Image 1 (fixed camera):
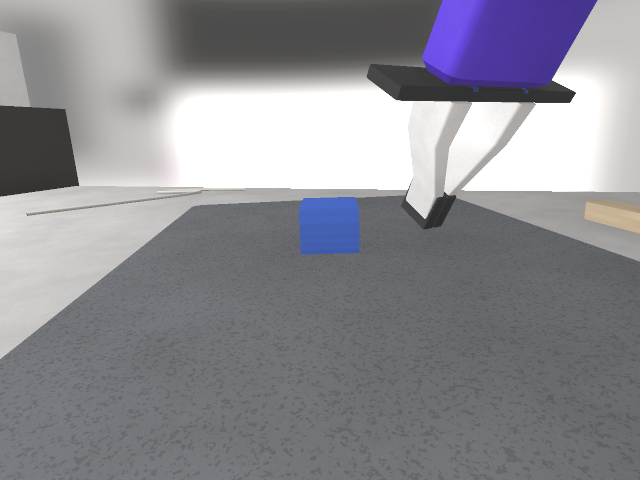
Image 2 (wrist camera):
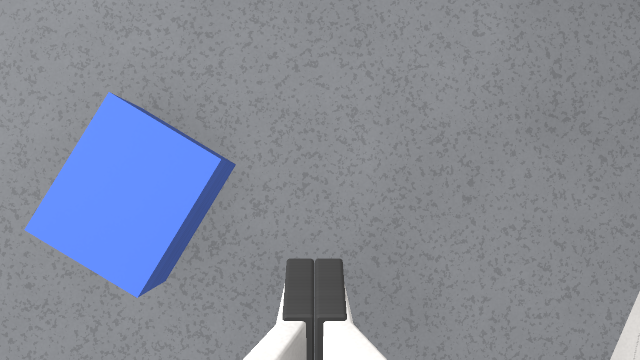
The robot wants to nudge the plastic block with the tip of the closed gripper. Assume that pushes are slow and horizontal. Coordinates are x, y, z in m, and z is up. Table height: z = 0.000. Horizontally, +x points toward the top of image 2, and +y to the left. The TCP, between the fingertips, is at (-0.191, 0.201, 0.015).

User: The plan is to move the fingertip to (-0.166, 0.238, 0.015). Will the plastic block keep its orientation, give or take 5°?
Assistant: No

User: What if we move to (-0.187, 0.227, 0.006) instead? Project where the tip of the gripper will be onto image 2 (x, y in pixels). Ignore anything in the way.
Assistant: (221, 273)
